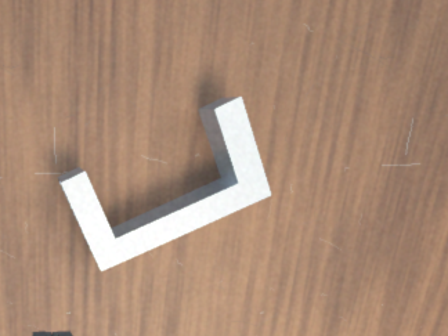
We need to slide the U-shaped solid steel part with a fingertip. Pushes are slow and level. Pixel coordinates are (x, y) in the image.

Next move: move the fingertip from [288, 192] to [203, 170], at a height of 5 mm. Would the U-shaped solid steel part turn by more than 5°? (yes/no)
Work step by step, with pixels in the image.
In the image, it goes mostly left.
The center of mass is at [165, 198].
The push's line passes above the center of mass.
Pushing left, above the center of mass, turns it counterclockwise.
Answer: yes
